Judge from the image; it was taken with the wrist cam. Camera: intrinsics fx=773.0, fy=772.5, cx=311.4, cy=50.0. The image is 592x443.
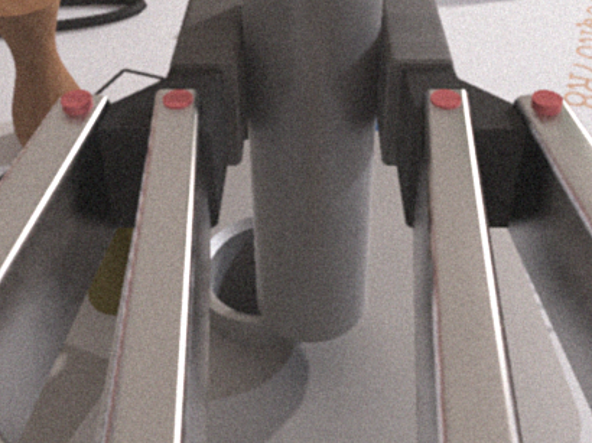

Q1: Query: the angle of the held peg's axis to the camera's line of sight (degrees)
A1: 41
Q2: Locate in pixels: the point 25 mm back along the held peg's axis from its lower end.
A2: (311, 222)
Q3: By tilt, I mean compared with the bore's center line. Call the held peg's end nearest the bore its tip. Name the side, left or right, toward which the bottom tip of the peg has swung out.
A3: left
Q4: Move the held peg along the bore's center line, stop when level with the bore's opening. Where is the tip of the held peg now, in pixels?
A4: (311, 303)
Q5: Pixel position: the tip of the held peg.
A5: (311, 301)
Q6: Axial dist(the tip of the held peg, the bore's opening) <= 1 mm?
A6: Yes
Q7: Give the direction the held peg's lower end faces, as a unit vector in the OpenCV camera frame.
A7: [0.00, 0.85, 0.52]
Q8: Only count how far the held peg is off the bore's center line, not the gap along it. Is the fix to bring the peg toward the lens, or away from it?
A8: Away from the lens, 14.0 mm.
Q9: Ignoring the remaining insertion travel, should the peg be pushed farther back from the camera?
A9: Yes.
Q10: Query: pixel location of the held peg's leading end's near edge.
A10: (315, 340)
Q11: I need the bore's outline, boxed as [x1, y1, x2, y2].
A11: [207, 220, 325, 309]
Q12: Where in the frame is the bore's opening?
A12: (266, 262)
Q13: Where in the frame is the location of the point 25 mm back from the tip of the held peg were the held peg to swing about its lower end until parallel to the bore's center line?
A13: (307, 222)
